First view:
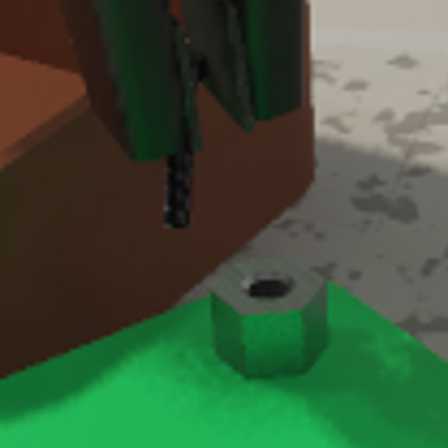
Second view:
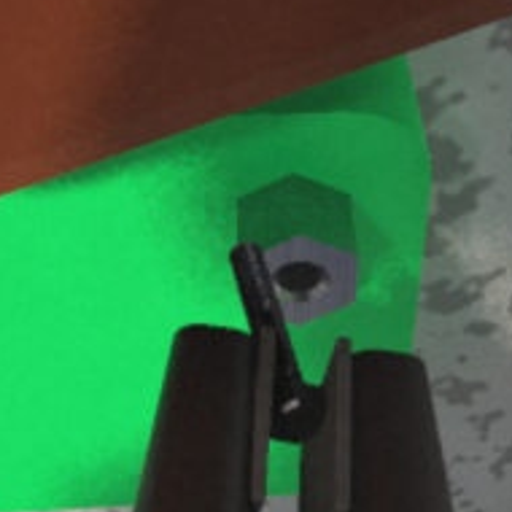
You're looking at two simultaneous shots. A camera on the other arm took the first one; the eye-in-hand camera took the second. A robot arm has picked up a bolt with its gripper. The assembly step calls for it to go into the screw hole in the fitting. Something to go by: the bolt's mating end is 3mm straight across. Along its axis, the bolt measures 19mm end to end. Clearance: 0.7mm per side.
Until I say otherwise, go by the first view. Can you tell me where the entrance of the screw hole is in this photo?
(268, 284)
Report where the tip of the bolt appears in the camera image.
(176, 223)
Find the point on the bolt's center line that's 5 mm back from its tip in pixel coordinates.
(178, 181)
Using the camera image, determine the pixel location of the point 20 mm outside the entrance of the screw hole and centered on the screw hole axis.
(258, 120)
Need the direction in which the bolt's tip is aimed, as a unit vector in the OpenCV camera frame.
[-0.06, 0.88, 0.48]
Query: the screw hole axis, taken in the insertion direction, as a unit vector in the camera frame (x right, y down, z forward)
[0.05, 0.81, 0.58]
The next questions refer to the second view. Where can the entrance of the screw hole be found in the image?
(299, 282)
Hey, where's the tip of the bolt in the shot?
(245, 253)
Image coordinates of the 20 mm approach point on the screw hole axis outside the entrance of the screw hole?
(317, 458)
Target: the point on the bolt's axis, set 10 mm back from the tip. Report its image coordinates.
(270, 337)
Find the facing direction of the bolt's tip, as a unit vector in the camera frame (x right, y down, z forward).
[-0.27, -0.66, 0.70]
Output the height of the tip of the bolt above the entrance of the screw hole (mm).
5.1 mm
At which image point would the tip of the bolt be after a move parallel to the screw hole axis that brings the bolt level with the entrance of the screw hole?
(242, 211)
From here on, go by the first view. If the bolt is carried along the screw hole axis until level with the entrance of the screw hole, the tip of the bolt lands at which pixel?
(180, 264)
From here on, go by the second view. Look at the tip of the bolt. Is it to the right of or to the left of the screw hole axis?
left
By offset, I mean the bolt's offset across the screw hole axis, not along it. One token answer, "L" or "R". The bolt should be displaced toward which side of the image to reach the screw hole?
R
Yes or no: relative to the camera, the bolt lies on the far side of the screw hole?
No
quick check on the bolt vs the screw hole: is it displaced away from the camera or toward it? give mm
toward the camera, 9.9 mm
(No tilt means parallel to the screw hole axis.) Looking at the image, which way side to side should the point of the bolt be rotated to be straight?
Right
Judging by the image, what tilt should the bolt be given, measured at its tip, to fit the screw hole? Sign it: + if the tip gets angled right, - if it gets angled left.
9.5°
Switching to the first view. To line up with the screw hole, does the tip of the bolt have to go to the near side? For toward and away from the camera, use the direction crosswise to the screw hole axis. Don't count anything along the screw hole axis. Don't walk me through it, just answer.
yes
